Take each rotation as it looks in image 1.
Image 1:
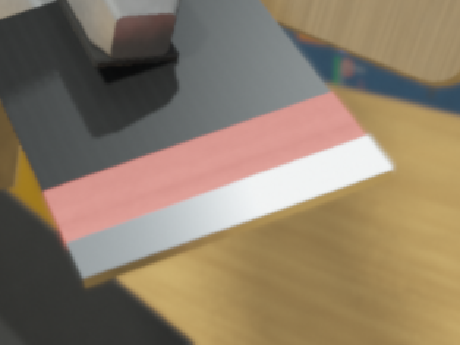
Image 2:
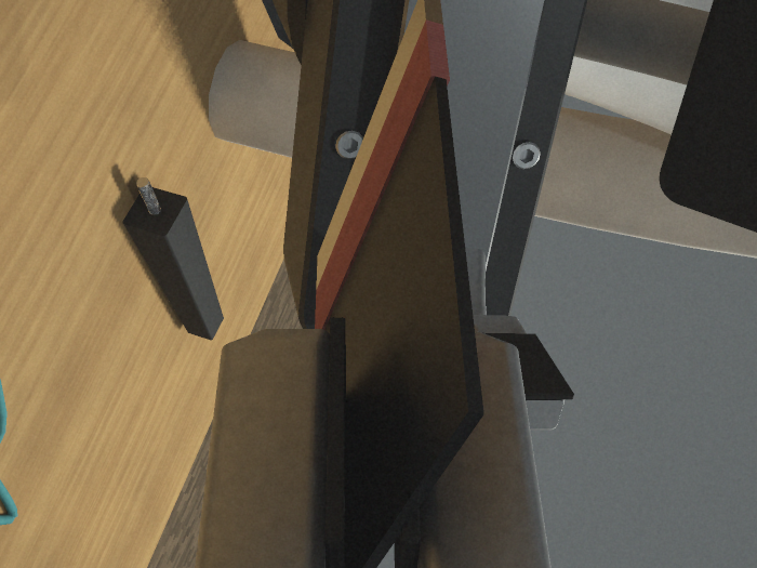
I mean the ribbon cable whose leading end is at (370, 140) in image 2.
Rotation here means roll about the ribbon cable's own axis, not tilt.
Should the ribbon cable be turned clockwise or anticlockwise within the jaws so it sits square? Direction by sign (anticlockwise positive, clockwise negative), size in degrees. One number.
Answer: -17.0

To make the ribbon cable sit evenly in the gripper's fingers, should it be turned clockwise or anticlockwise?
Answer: clockwise
